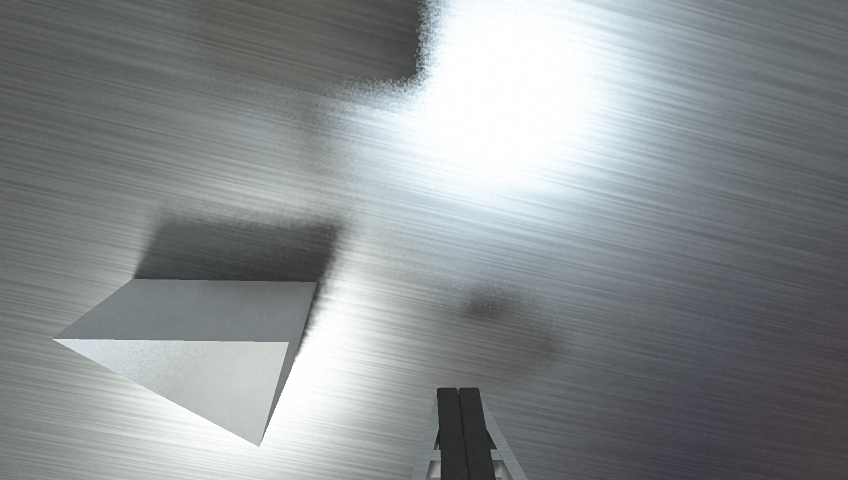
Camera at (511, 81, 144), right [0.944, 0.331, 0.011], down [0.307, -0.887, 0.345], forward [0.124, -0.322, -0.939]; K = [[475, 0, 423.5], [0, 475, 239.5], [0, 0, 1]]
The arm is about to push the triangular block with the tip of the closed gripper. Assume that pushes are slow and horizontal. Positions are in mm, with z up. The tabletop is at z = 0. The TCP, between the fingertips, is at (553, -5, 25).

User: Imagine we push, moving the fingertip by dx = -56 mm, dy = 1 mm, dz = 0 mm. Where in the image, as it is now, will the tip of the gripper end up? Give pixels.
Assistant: (277, 341)

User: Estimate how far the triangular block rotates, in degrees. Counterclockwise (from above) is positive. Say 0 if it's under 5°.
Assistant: 15
